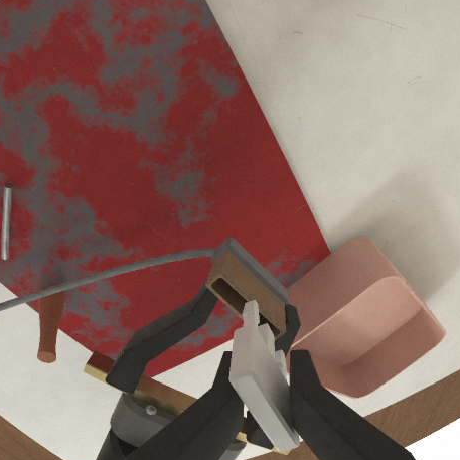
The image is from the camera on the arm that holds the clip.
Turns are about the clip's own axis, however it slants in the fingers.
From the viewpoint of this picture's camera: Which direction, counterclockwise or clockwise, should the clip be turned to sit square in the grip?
Clockwise
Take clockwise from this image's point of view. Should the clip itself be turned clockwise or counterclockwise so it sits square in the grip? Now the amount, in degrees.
23 degrees clockwise
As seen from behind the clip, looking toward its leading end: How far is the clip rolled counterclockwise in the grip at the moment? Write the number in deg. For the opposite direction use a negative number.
23
